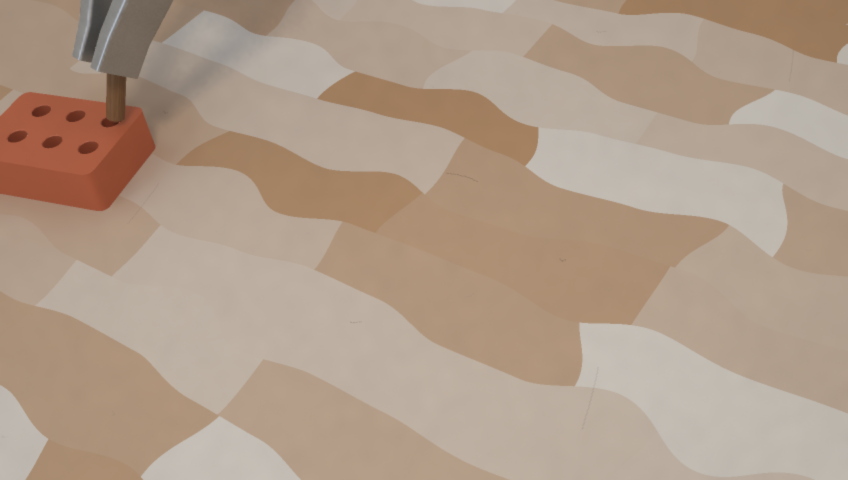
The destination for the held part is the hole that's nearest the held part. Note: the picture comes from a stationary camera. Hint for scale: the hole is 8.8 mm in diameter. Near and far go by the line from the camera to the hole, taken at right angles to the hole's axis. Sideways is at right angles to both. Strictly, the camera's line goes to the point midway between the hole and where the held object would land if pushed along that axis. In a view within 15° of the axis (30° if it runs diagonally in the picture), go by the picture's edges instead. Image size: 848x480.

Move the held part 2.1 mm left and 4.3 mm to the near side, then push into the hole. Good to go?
No. That move goes the wrong way. Tilt the held part's back end 20° left and 4° to the near side, pivoting on its tip. Move the held part 2.1 mm left and 4.3 mm to the far side. Then slide it straight in.
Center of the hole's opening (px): [110, 120]
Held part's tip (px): [115, 119]
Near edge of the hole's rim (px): [112, 125]
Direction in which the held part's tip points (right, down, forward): [-0.20, 0.82, 0.53]
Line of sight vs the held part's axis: 62°
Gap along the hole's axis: 2.7 mm
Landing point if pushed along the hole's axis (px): [117, 124]
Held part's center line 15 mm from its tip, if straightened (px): [104, 92]
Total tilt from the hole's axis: 21°
